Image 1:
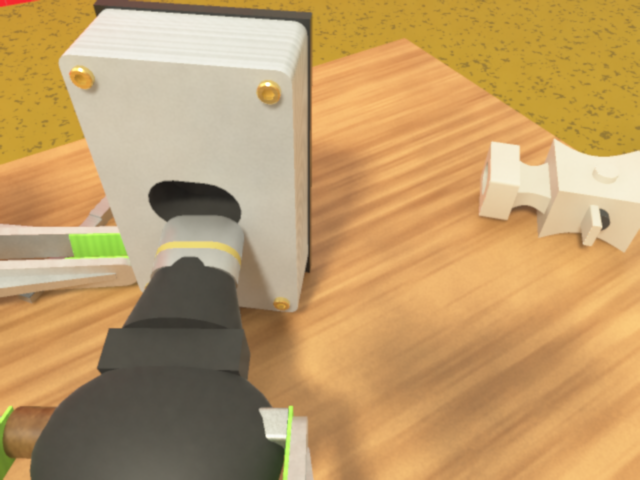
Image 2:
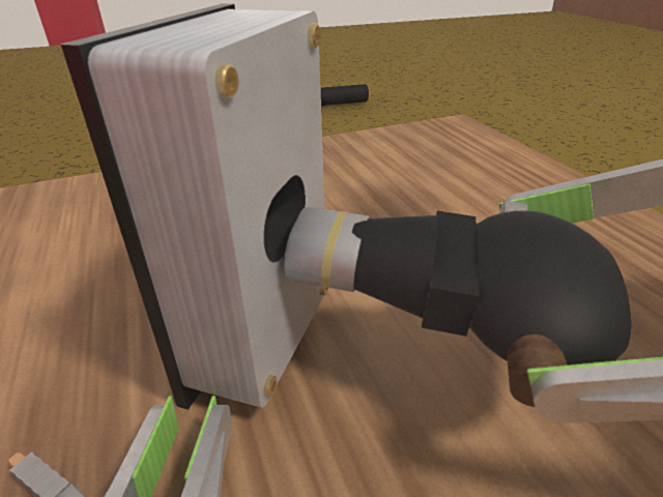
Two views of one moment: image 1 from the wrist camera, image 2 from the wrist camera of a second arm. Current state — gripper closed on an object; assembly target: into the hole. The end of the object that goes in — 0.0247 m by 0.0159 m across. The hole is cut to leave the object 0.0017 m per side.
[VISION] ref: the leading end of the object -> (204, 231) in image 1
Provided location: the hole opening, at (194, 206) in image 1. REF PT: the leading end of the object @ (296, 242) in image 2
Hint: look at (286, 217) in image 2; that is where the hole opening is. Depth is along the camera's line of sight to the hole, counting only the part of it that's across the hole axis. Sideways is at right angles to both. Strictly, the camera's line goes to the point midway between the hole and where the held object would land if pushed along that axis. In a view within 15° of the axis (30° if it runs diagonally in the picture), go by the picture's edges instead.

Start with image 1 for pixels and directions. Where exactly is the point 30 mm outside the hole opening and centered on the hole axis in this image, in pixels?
(161, 286)

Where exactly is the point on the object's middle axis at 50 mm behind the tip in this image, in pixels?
(172, 388)

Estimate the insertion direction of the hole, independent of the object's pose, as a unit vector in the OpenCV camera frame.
[0.14, -0.72, 0.68]

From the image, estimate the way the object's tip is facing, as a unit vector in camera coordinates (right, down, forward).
[0.03, -0.77, 0.63]

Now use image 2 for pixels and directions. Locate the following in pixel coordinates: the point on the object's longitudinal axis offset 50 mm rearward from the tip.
(478, 273)

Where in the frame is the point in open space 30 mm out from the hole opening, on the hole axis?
(396, 234)

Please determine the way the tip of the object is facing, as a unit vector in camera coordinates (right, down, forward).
[-0.97, -0.17, 0.15]

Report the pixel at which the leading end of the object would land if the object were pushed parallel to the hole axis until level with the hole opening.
(291, 241)

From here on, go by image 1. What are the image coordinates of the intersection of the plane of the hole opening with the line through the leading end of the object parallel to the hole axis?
(205, 228)

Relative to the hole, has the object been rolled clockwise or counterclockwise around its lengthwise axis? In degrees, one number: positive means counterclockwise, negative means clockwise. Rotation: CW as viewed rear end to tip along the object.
2

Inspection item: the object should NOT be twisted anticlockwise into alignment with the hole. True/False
True

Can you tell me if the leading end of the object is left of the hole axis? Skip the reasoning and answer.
no

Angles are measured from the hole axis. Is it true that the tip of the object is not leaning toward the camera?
No

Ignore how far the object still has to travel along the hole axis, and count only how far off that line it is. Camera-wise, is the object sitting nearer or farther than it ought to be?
farther

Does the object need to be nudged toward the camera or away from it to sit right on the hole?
Toward it

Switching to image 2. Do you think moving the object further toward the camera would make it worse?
No

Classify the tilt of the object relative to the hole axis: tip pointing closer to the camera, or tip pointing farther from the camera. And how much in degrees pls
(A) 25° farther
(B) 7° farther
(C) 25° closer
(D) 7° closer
D
